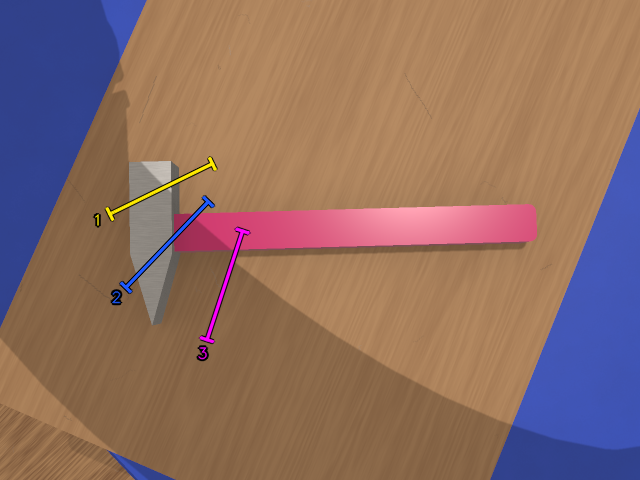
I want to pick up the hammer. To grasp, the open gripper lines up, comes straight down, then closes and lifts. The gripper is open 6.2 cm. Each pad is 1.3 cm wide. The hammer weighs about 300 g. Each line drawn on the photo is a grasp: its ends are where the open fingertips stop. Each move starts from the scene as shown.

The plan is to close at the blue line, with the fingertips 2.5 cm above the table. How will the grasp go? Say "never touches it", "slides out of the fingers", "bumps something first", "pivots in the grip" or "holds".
never touches it

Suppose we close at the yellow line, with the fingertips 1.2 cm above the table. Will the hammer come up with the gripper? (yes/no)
yes
